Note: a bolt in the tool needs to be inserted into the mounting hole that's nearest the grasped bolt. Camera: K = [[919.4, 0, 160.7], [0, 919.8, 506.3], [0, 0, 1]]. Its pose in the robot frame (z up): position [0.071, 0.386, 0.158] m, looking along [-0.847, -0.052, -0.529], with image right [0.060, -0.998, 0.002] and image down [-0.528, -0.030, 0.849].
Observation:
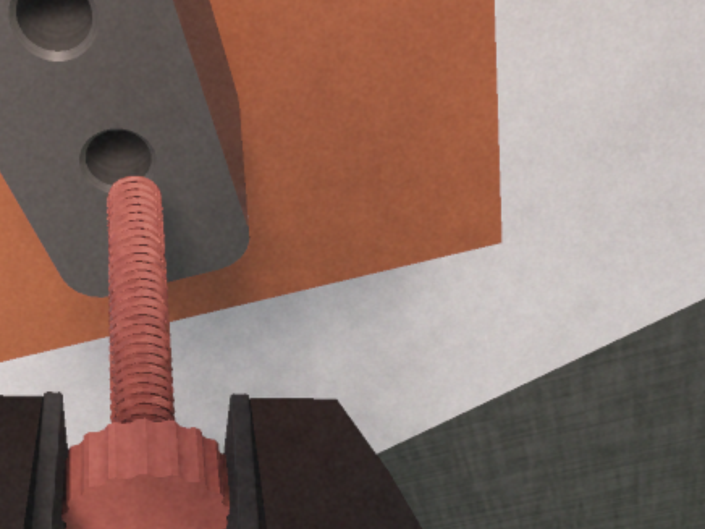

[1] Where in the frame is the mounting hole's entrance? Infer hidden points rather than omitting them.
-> (118, 162)
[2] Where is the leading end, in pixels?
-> (134, 197)
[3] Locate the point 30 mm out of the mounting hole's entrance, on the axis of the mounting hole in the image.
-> (111, 366)
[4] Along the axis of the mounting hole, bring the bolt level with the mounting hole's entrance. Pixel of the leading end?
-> (135, 153)
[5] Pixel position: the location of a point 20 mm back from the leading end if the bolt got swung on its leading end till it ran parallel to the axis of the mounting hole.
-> (131, 336)
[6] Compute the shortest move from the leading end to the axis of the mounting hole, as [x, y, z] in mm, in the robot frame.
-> [-1.4, 1.9, 0.0]
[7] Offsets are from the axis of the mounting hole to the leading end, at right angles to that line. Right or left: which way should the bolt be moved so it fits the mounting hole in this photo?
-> left
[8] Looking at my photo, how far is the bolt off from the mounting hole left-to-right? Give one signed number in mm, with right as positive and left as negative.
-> +1.9 mm
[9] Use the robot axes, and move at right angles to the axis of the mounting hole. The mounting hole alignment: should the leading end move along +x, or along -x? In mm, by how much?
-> 1.4 mm -x
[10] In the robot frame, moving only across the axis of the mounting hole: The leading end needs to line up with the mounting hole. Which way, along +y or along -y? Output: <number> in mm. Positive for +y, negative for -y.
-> 1.9
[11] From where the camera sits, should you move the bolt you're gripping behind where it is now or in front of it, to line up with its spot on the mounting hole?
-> Behind
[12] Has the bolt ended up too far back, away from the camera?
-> No
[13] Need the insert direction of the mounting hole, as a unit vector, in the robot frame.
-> [0.00, 0.00, -1.00]
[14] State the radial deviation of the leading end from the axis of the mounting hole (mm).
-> 2.3
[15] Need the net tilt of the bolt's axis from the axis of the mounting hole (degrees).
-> 2
